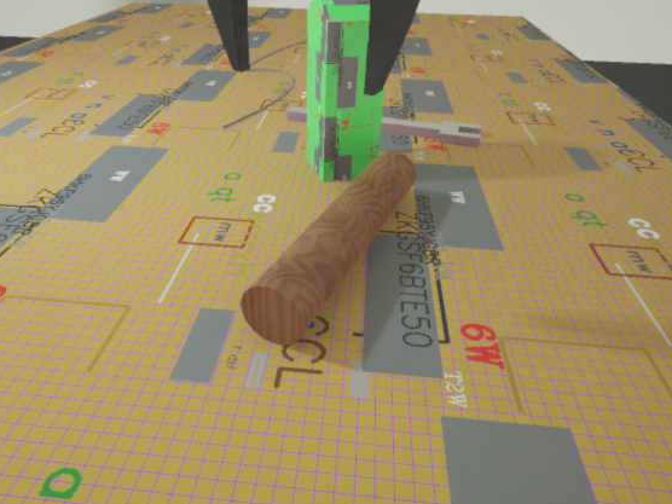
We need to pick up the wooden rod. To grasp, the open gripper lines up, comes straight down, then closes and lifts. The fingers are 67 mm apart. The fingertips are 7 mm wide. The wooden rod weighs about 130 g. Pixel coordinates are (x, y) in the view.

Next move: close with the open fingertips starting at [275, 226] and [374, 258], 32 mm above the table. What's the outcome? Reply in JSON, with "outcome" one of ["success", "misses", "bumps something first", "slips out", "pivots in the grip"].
{"outcome": "slips out"}
